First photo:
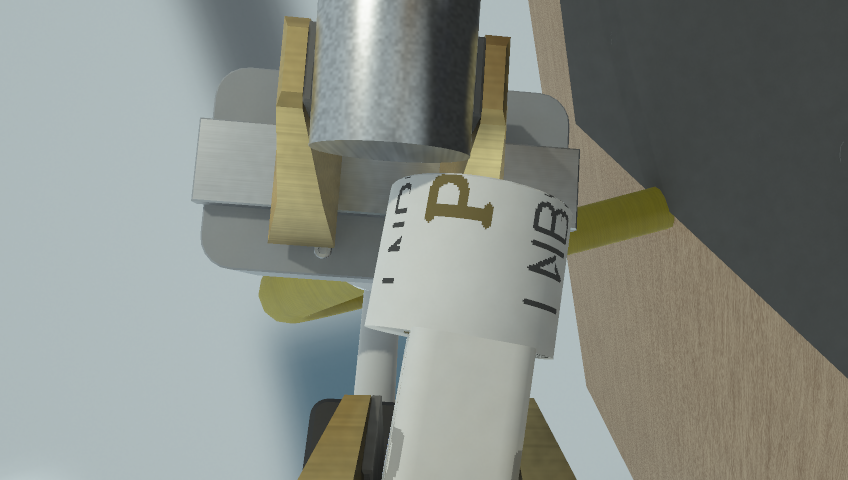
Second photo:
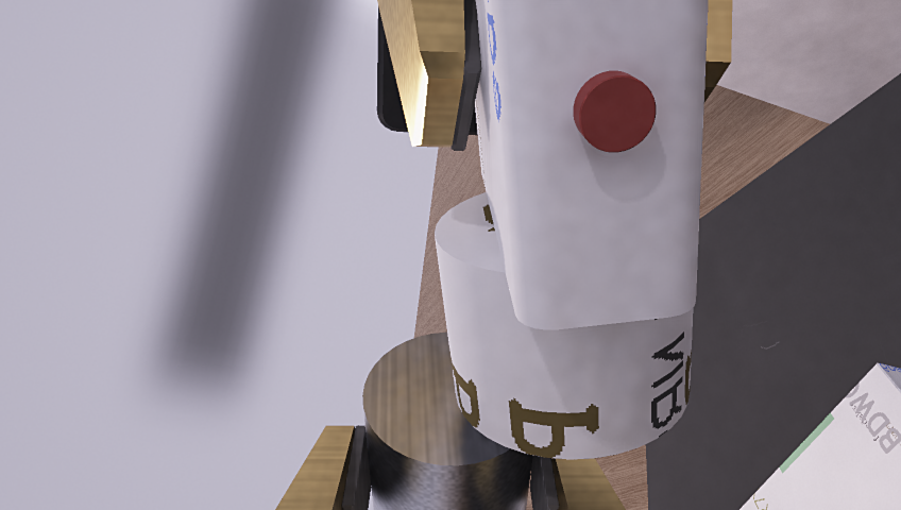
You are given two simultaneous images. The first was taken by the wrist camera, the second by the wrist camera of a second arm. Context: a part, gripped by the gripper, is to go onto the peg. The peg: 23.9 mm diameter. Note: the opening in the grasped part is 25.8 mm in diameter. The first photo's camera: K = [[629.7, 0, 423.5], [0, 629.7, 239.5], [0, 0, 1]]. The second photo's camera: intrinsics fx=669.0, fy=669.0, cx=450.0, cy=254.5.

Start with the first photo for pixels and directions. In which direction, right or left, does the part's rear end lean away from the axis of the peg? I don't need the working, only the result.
left
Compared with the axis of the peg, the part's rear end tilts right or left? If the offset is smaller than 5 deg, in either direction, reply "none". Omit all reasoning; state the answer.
left
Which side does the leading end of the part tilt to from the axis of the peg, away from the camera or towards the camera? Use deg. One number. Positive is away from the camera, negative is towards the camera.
12
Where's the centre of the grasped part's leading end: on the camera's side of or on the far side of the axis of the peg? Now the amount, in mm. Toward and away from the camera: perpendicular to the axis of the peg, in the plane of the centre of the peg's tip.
5.2 mm to the far side
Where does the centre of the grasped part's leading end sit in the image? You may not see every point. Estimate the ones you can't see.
(480, 203)
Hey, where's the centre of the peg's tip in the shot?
(389, 152)
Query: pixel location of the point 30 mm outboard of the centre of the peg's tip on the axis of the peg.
(376, 353)
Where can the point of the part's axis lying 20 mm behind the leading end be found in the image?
(459, 329)
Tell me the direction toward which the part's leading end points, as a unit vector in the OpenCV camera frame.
[0.17, -0.97, 0.19]
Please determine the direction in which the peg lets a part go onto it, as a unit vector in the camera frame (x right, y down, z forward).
[0.07, -1.00, -0.01]
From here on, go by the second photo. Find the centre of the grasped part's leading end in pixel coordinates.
(568, 382)
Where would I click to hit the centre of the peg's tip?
(451, 391)
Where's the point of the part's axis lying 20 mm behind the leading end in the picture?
(561, 235)
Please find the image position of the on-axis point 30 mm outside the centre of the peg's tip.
(453, 201)
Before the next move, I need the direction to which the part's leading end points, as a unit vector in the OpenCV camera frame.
[0.11, 0.91, 0.40]
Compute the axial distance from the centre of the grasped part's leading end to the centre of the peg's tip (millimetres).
6.3
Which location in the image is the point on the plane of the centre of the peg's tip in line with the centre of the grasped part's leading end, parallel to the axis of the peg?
(563, 416)
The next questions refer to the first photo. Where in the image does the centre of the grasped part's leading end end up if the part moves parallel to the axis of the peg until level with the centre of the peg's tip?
(483, 162)
